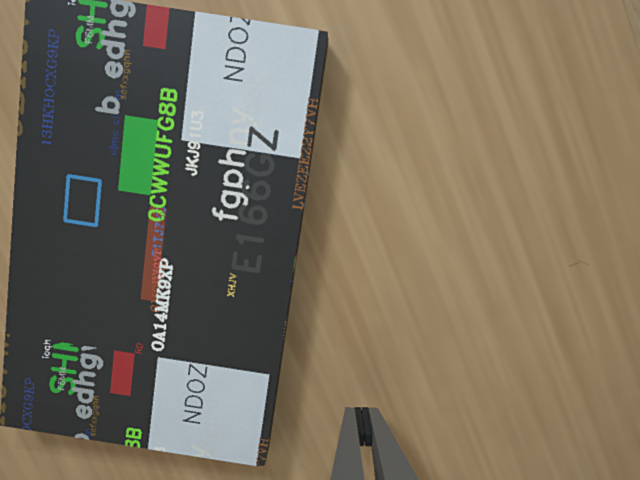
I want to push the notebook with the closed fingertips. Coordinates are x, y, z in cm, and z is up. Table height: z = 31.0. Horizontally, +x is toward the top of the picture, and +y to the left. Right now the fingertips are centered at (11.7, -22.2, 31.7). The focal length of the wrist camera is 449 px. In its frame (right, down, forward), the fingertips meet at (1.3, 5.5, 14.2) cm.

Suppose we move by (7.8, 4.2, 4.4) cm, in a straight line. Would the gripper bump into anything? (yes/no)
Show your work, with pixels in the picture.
Path of the gripper's tip: (361, 412) to (168, 152)
Height above the table: 0.7 cm to 5.1 cm
Nothing is in the way.
Answer: no
